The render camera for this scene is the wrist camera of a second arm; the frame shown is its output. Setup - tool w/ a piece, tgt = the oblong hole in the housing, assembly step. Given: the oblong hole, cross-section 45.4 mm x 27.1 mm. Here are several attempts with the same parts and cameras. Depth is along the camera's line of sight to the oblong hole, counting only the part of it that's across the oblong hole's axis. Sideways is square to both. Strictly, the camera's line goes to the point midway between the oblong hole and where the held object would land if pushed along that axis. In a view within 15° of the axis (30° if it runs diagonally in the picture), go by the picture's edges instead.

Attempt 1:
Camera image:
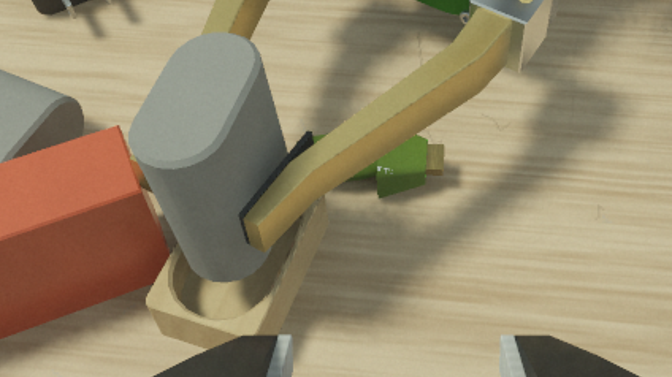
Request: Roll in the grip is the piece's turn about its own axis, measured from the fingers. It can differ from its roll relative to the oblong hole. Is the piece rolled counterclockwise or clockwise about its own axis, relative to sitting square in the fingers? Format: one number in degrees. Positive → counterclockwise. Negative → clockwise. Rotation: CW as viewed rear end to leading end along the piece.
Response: 14.0
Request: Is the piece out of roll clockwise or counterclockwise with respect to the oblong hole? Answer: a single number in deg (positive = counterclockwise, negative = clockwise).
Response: 2.3
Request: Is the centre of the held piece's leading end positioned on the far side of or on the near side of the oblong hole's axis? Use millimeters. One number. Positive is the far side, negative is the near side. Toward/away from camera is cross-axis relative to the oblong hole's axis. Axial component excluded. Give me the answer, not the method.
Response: 2.4
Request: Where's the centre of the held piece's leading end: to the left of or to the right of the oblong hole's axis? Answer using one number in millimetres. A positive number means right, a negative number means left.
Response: 3.2
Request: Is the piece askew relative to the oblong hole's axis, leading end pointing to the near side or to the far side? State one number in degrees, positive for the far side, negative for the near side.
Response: -2.4
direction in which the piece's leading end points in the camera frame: [0.08, 0.56, 0.83]
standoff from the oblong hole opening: 6.3 mm

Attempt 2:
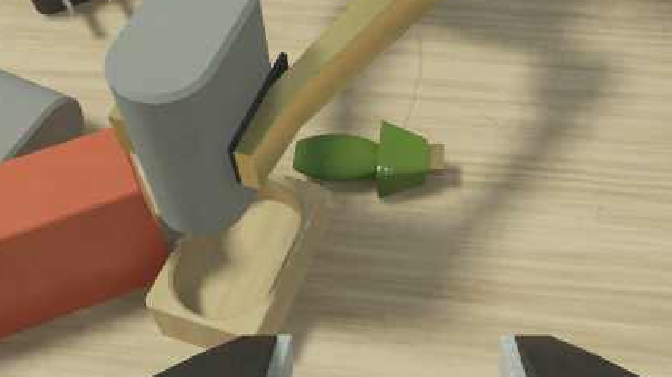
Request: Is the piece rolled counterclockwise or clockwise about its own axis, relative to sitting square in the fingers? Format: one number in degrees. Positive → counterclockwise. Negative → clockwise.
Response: 0.0
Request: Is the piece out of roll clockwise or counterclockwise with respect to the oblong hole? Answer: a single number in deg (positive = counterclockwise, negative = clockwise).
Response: 0.0
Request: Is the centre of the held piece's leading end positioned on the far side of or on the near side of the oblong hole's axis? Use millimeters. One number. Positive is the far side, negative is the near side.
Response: 2.1
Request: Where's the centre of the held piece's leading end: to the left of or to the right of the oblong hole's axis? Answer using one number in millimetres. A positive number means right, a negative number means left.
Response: 1.6
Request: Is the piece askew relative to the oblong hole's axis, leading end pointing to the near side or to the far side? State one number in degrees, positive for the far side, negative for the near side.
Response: 0.5
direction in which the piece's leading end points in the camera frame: [0.00, 0.53, 0.85]
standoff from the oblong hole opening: 29.9 mm

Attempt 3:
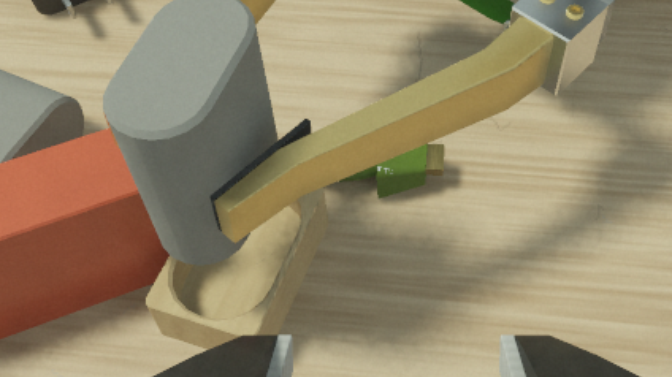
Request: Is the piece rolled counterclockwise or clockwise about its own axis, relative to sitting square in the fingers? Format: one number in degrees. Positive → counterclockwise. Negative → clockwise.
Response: 22.0
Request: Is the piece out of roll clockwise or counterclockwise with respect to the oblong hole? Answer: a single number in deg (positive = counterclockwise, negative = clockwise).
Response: 0.0
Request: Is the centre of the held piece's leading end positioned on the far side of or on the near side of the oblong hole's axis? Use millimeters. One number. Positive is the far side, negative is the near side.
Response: -2.4
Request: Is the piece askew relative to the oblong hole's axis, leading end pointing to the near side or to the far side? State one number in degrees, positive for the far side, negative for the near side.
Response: 0.1
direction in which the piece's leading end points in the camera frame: [0.01, 0.54, 0.84]
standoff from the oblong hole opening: 24.8 mm

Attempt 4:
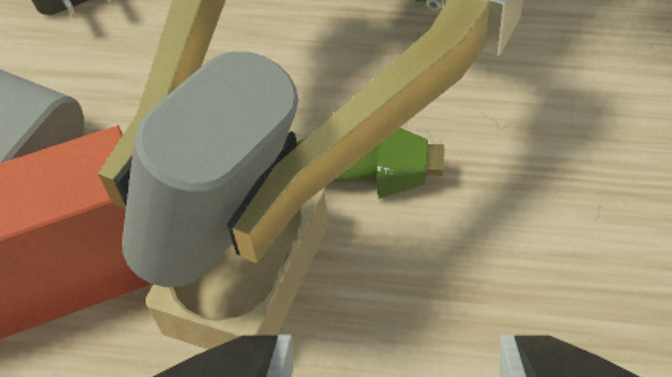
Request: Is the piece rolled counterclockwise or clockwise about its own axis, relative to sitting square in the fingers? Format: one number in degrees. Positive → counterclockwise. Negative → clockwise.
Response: -7.5
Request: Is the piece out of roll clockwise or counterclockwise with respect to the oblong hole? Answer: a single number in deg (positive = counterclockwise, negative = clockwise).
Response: -14.1
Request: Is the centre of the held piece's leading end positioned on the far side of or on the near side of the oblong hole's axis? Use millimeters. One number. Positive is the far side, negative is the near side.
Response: -0.2
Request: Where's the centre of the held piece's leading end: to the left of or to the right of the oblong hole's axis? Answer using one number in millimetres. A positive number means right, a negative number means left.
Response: -9.4
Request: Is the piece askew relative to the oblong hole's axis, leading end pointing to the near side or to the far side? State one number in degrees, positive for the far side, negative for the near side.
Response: 10.4
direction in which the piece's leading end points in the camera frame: [-0.30, 0.46, 0.83]
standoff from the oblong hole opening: 14.9 mm

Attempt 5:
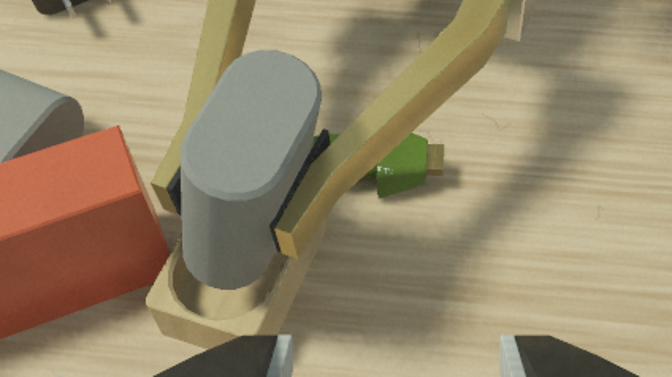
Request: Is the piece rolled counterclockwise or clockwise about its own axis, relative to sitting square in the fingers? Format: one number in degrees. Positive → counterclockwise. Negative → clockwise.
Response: 2.1
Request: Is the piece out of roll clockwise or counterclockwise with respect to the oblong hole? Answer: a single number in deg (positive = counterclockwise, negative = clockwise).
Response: -1.7
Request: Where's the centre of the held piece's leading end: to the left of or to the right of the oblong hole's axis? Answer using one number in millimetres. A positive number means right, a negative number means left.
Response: 2.8
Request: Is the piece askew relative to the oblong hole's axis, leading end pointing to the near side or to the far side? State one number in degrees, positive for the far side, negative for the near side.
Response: 9.0
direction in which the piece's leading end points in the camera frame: [-0.19, 0.45, 0.87]
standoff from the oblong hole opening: 9.3 mm

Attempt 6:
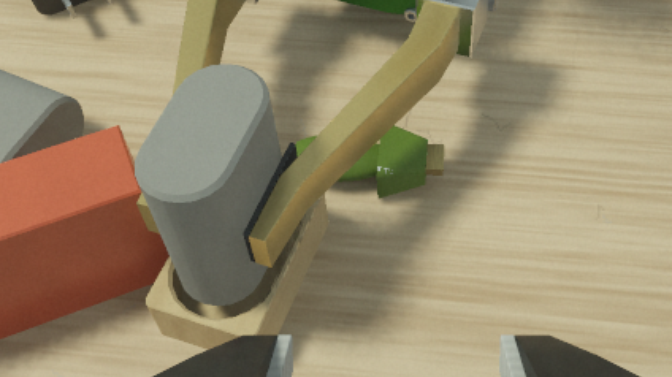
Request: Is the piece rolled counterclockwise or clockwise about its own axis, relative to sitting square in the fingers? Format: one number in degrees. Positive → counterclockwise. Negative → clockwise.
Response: 0.0
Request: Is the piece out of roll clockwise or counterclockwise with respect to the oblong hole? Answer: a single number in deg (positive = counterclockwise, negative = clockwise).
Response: 0.0
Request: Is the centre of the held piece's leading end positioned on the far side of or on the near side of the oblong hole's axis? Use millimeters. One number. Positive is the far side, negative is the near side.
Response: 0.0
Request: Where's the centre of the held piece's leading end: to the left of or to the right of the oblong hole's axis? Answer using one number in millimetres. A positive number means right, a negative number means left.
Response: 0.0
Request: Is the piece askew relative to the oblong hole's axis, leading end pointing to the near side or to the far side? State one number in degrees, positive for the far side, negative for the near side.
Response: 0.0
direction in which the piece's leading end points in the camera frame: [0.01, 0.54, 0.84]
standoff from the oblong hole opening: 0.2 mm
